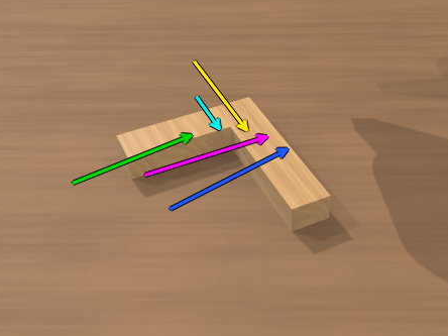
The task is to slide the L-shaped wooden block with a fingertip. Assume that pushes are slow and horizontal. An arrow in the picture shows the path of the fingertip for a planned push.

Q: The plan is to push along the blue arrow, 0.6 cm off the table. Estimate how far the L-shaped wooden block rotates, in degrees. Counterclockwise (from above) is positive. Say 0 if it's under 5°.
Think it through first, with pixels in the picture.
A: The push goes from [170, 208] to [286, 149].
In the picture, it goes mostly right.
The center of mass is at [231, 151].
The push's line passes below the center of mass.
Pushing right, below the center of mass, turns it counterclockwise.
Answer: 29
